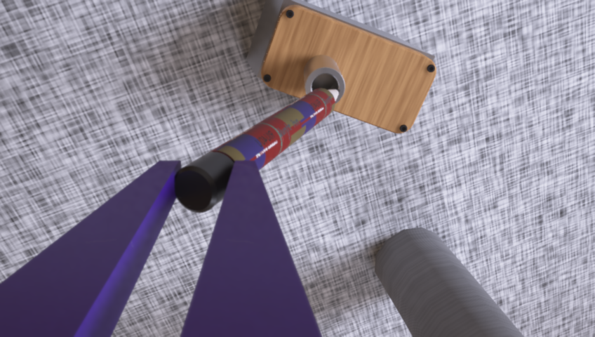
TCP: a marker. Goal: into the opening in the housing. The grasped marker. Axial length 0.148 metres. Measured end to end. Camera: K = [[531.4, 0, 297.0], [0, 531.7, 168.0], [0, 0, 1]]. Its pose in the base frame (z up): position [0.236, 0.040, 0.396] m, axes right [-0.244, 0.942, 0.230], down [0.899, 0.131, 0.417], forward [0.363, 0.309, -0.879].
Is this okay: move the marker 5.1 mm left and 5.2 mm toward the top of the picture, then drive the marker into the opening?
No. That move goes the wrong way. Swing the marker's tail end 19 degrees right, pivoting on its leading end. Shift the marker 5.1 mm left and 5.2 mm toward the bottom of the picture. Then guide it straight in.

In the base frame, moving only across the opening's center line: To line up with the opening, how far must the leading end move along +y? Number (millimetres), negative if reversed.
-3.6

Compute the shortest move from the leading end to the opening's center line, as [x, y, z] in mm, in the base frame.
[6.3, -3.6, -0.7]

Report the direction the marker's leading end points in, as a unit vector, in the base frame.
[-0.03, 0.54, -0.84]
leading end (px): (338, 90)
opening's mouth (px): (325, 87)
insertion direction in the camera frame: [0.00, -0.35, 0.94]
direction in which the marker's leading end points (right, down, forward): [0.32, -0.31, 0.89]
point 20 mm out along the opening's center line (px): (327, 95)

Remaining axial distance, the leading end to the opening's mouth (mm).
Unclear from nearly end-on: about 9 to 41 mm. A side view would help.
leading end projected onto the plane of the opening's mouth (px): (334, 78)
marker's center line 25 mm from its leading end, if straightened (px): (342, 101)
